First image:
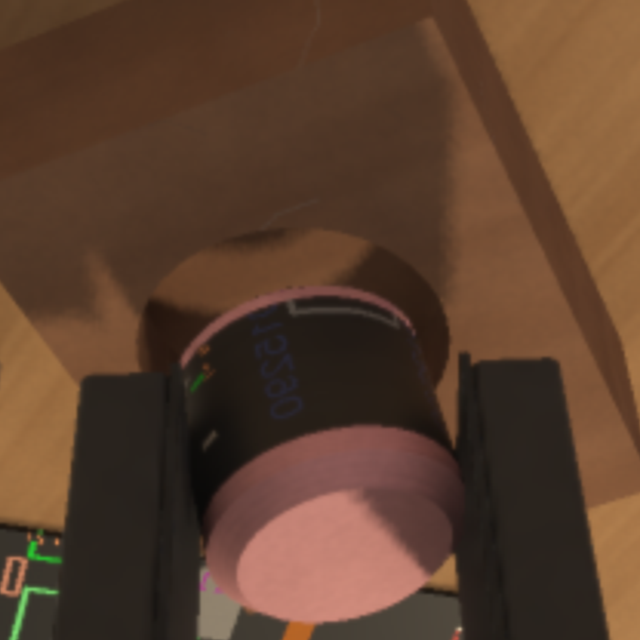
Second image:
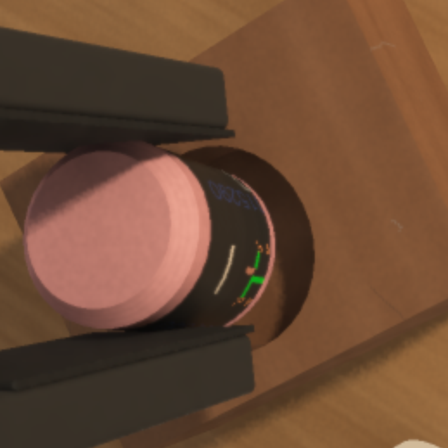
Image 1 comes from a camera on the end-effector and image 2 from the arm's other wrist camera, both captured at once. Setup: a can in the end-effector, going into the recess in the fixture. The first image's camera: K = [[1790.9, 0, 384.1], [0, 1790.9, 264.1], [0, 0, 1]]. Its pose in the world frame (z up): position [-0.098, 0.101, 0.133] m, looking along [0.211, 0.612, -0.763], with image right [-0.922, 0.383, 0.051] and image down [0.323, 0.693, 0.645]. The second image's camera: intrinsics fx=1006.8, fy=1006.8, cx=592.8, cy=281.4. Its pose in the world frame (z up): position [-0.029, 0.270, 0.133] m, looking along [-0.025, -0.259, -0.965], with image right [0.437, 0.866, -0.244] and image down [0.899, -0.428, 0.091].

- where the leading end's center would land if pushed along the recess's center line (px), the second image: (214, 252)
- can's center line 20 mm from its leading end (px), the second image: (104, 230)
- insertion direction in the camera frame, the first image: [-0.05, -0.64, 0.76]
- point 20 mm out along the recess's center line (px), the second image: (109, 262)
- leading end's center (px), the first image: (293, 356)
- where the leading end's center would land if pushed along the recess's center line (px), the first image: (293, 342)
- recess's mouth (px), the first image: (293, 349)
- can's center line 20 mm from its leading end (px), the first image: (343, 546)

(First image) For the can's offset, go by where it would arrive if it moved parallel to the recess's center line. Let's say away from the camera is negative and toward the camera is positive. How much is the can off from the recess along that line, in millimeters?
+0.9 mm

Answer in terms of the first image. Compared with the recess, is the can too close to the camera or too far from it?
Too close

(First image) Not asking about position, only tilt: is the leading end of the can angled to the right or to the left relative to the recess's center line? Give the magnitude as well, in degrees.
left, 10 degrees

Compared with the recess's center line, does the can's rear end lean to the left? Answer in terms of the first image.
no
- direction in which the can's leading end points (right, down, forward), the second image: [0.16, 0.09, 0.98]
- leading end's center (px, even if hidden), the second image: (205, 252)
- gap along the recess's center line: 1.8 mm
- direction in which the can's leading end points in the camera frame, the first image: [-0.23, -0.70, 0.68]
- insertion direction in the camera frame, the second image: [0.24, -0.09, 0.97]

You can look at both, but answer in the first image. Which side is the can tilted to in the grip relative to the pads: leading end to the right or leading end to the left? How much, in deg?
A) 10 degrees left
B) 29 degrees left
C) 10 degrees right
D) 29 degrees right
A
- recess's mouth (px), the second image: (220, 251)

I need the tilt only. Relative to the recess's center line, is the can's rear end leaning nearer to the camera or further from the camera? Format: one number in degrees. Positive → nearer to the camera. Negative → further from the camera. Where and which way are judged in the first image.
-5

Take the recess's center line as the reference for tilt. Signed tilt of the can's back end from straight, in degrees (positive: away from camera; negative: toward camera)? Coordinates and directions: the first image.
+5°
